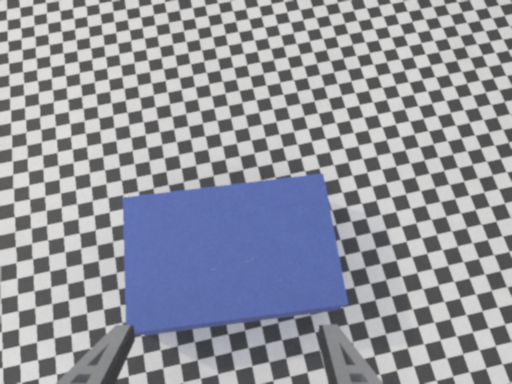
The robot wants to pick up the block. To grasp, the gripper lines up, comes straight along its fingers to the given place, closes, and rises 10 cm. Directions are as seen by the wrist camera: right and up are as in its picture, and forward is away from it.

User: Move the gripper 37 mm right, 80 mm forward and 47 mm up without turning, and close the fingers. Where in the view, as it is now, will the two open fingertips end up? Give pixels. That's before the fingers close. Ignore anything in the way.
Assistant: (254, 184) and (369, 183)

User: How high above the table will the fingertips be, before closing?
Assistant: 25 mm

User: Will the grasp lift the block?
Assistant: No.
